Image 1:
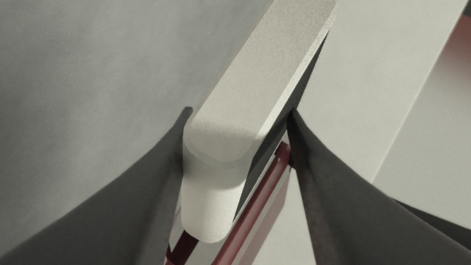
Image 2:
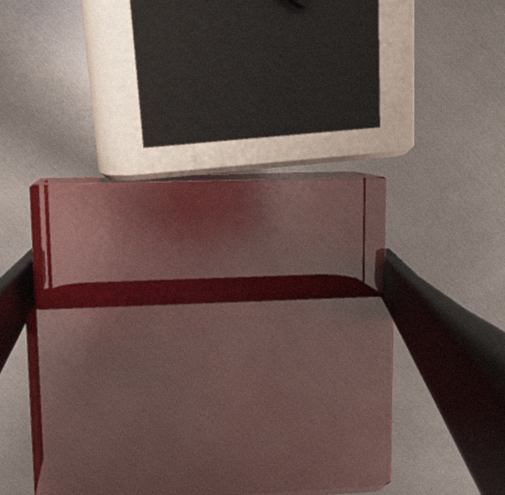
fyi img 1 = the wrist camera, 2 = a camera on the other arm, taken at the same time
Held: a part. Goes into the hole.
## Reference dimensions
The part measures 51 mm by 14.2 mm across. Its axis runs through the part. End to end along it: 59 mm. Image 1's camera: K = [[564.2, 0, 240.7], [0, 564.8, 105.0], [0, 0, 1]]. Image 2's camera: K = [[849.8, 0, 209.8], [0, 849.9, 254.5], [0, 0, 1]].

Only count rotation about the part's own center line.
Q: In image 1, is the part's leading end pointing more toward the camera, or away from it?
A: away
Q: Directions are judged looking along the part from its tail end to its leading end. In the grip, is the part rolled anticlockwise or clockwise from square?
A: clockwise
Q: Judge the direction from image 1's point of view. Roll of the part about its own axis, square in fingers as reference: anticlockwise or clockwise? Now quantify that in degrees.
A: 29.1° clockwise
